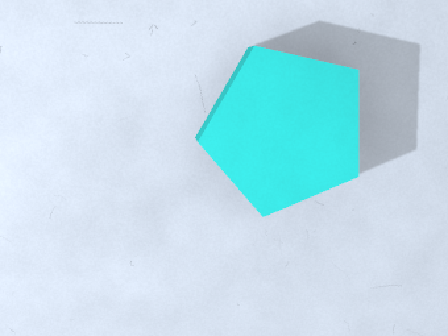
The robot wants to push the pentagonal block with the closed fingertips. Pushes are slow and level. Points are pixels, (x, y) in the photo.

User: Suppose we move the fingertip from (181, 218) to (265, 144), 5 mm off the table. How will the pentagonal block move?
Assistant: It slides along with almost no turn.
